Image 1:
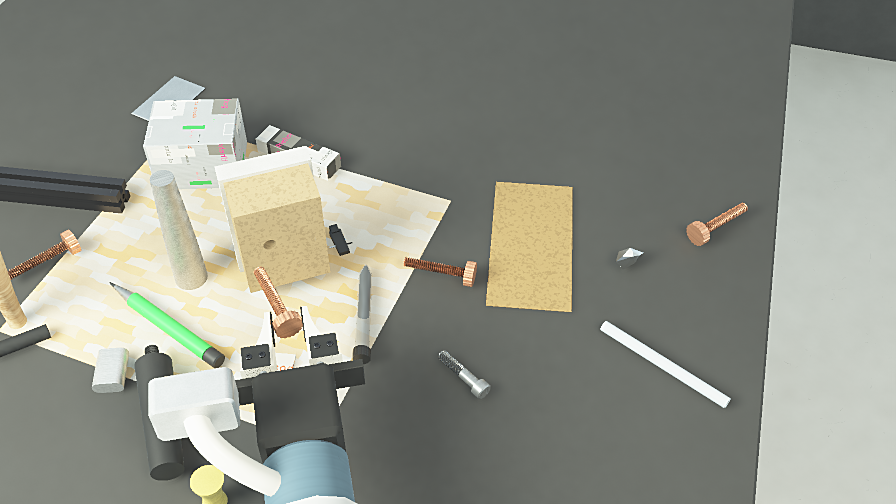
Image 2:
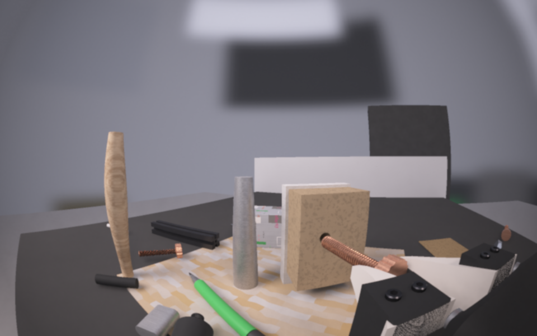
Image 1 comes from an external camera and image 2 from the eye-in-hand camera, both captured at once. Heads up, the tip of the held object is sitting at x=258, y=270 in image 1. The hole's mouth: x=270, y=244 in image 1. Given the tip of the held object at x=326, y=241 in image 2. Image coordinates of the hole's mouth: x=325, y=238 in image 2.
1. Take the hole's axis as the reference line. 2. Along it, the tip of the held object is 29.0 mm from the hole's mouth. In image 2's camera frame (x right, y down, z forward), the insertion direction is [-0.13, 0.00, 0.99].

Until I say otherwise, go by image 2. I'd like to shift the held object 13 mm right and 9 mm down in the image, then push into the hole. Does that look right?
Not yet. Tilt the held object's tail end 9 degrees left, pivoting on its leading end. Then make that move, and push it straight in.
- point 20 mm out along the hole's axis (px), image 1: x=276, y=265
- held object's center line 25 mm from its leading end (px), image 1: x=272, y=295
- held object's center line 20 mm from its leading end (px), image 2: x=346, y=253
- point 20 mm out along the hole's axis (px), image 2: x=336, y=247
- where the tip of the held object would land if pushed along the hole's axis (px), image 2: x=310, y=228
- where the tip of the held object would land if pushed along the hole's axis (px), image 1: x=250, y=240

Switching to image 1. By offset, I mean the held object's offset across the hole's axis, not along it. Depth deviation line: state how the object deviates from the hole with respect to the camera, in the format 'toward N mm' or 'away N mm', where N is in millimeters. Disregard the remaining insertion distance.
toward 10 mm
